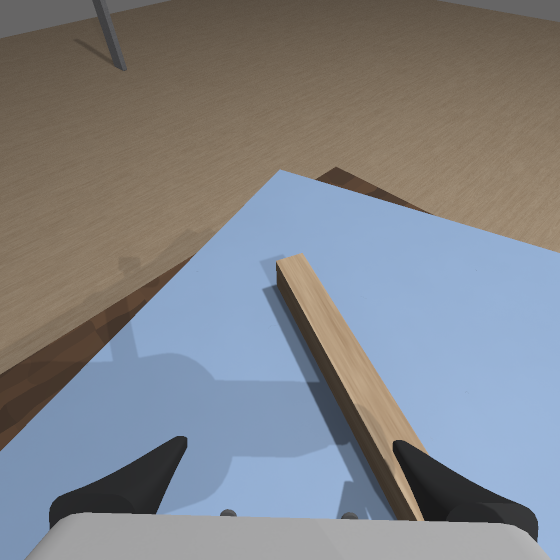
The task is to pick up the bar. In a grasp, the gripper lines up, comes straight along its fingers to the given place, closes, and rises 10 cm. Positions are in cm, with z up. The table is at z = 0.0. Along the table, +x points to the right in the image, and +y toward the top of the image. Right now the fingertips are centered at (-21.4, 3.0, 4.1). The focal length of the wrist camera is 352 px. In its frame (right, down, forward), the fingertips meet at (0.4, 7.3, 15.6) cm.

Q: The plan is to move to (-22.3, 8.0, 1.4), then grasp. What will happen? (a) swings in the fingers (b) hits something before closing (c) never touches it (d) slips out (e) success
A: b
